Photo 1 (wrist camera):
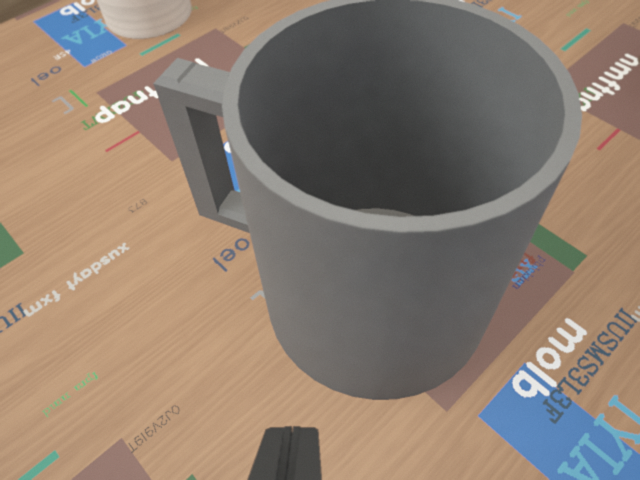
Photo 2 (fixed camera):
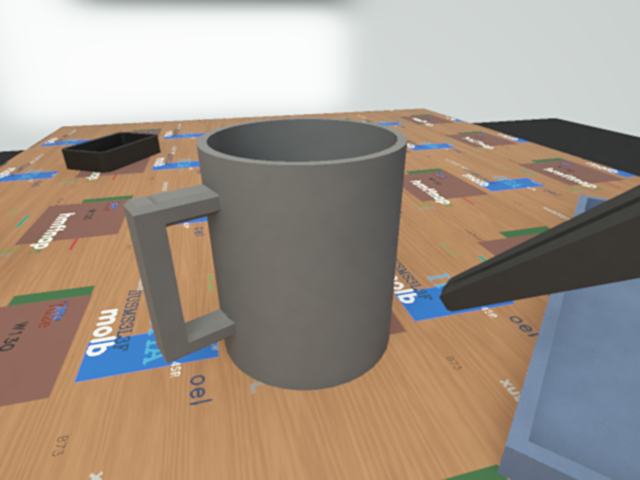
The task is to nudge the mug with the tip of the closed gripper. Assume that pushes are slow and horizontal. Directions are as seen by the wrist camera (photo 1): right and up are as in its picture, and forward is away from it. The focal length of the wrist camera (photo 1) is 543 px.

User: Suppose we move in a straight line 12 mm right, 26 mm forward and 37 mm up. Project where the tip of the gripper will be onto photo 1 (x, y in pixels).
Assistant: (344, 260)

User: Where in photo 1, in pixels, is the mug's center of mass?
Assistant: (364, 222)

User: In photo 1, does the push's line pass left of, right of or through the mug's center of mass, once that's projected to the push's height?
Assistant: Through it

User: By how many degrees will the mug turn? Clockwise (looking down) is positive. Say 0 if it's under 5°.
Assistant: 0

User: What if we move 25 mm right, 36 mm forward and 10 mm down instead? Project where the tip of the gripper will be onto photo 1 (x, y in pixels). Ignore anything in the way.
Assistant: (389, 426)

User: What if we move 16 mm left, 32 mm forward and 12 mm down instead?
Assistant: (242, 438)

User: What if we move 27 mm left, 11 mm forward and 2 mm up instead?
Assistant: (178, 412)

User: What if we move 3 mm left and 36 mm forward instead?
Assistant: (288, 388)

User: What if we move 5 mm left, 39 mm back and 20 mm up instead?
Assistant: (241, 396)
